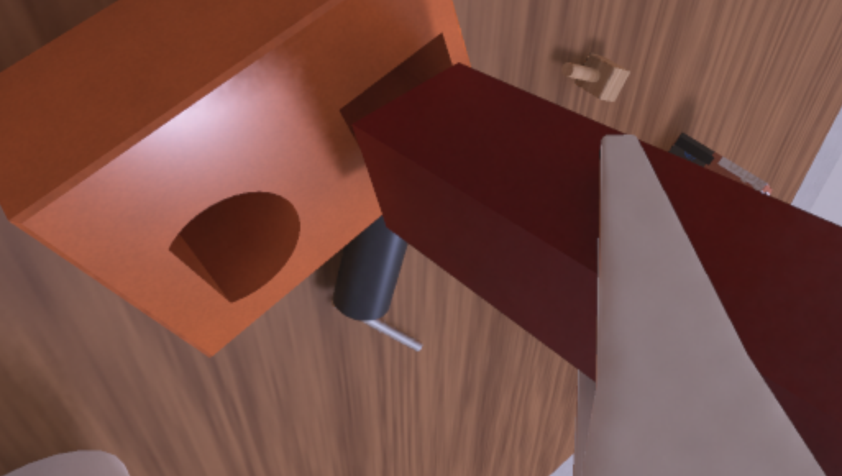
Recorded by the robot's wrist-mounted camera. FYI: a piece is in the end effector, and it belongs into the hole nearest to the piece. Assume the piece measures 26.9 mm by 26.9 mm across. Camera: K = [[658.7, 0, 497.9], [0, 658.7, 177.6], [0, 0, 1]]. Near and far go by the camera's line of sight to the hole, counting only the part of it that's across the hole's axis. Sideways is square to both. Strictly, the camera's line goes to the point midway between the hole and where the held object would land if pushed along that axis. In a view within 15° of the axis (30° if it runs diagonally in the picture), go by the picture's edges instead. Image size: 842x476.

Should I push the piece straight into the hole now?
No. Swing the piece's rear end 7° toward the bottom of the picture and 7° away from the viewer, pivoting on its tip. Turn it 12° anticlockwise, as seen from its rear end. Shift the piece 4 mm toward the top of the picture and 1 mm away from the viewer. Then guide it straight in.
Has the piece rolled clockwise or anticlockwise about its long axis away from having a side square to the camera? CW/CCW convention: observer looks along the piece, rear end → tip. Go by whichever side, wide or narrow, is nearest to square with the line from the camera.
clockwise
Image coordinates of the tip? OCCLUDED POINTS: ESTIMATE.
(421, 146)
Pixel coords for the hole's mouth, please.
(410, 113)
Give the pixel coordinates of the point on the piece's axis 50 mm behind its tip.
(610, 255)
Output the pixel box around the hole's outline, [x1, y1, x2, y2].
[338, 32, 468, 187]
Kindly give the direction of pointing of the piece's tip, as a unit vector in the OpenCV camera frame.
[-0.69, -0.39, 0.61]
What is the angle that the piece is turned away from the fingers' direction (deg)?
45°
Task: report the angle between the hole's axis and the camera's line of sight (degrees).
50°
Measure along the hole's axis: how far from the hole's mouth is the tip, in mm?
9 mm
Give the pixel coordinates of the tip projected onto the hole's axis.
(436, 134)
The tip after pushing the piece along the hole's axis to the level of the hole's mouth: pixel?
(396, 124)
